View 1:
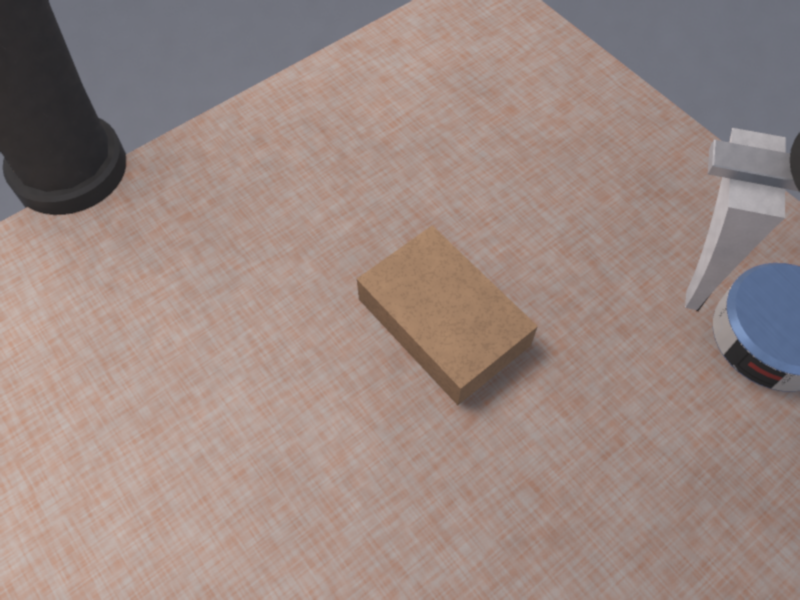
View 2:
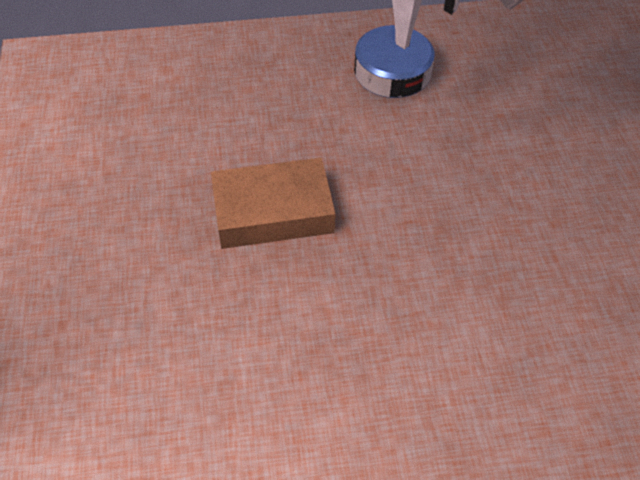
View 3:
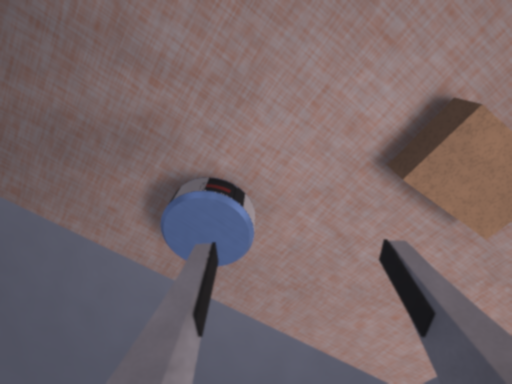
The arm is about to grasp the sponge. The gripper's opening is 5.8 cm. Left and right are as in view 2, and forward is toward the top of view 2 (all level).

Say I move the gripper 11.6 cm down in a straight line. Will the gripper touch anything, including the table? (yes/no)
no
